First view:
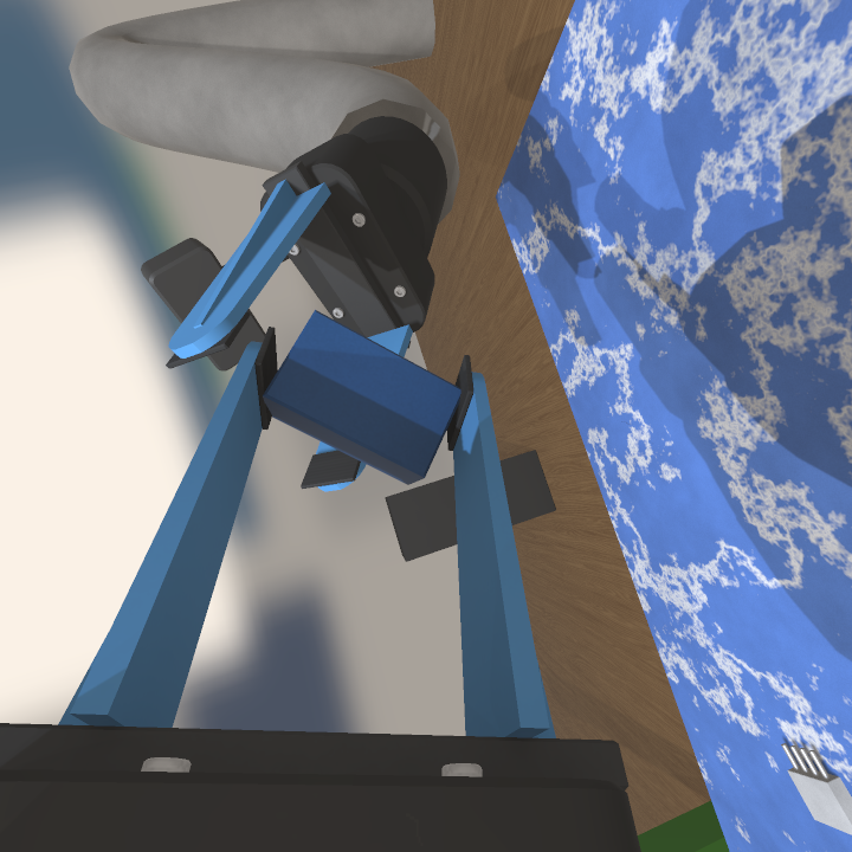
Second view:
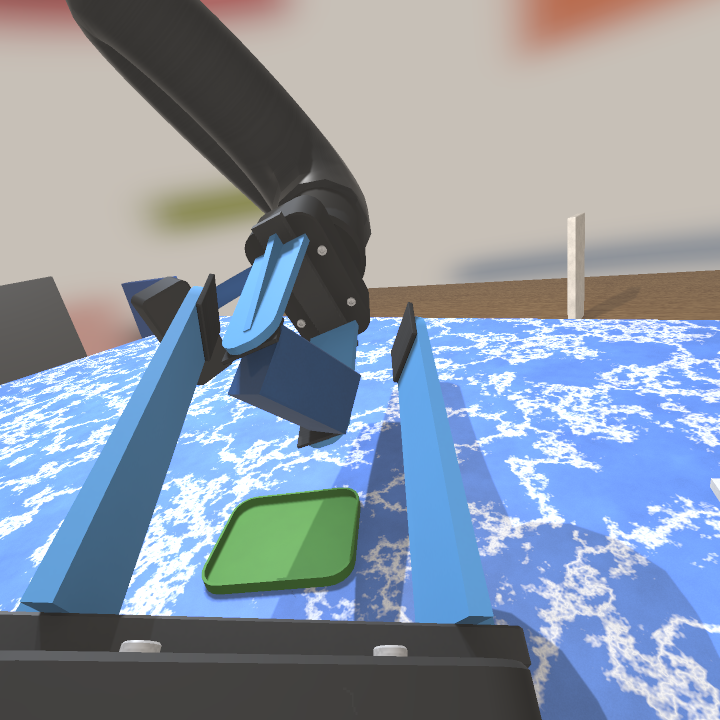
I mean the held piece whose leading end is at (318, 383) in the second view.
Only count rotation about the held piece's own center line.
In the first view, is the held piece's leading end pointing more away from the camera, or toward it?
Away
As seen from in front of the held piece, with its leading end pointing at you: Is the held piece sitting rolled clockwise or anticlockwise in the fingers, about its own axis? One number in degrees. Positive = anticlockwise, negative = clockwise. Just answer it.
20.0
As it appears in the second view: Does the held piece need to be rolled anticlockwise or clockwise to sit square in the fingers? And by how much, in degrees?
Clockwise, 20.0 deg
